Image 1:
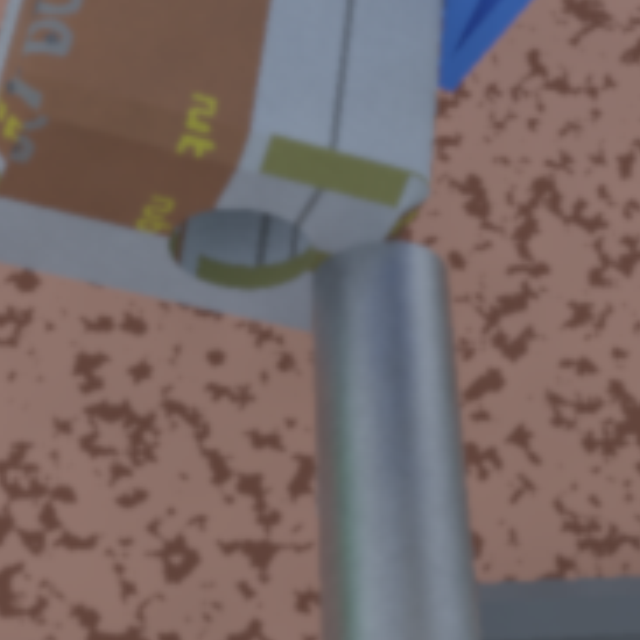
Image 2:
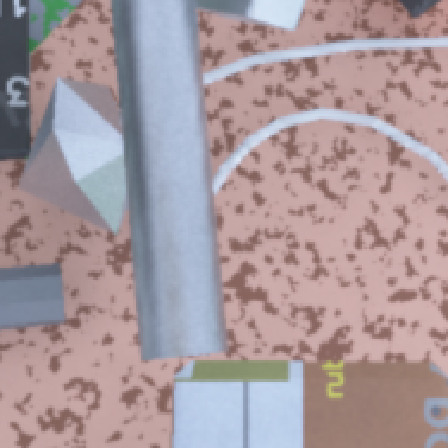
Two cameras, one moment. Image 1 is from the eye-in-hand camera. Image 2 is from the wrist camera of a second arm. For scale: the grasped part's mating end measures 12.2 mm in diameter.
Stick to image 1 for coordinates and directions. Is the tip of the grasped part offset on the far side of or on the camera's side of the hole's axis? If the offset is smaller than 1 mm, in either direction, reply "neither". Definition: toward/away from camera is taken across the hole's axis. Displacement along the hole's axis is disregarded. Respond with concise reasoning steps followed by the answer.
Image 1: tip at (380, 280), hole at (241, 250)
Image 2: tip at (185, 356), hole at (274, 362)
Let g be the gap along the axis, d the offset away from image 1's camera, and s the offset to the right in image 1
s ≈ 12.2 mm
In image 1 it looks 1.5 mm out along the axis: 0.82 g + 0.58 d - 0.02 s = 1.5
In image 2 it looks 0.9 mm out along the axis: 1.0 g - 0.02 d + 0.01 s = 0.9
Solving: g = 0.8 mm, d = 1.9 mm
=> far side
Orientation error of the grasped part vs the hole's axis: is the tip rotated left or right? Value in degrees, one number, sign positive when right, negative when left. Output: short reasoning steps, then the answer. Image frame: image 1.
Tip at (380, 280)
30 mm back along its center line: (398, 587)
If it were straight, that would be at (352, 591)
The difference has a component of 45.1 px right
At about 12.84 px/mm, that's 45.1 / 12.84 = 3.5 mm
Its back end leans asin(3.5 / 30) = 7° that way, so its tip points left
=> -7
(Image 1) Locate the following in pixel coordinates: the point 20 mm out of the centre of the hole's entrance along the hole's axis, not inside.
(211, 450)
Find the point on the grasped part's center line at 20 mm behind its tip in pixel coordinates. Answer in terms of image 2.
(172, 213)
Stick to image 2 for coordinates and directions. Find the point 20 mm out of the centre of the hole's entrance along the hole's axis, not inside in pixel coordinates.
(275, 221)
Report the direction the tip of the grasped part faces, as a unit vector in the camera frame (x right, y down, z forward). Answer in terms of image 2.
[0.10, 0.98, -0.14]
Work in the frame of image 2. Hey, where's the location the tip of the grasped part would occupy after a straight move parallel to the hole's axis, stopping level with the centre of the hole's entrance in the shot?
(184, 362)
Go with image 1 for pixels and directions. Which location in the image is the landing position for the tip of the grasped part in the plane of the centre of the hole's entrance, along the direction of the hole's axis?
(381, 273)
